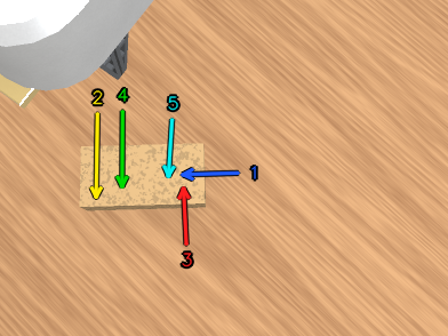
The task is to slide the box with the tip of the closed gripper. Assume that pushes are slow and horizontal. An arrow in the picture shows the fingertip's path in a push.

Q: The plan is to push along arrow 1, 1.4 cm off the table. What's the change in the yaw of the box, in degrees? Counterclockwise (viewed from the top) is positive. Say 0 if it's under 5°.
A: 0
